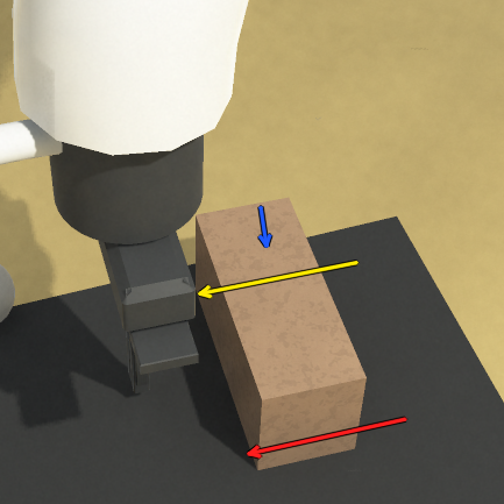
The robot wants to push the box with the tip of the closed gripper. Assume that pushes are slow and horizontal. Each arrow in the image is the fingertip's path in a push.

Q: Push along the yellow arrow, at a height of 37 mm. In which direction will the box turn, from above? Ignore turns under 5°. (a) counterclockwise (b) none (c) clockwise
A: a
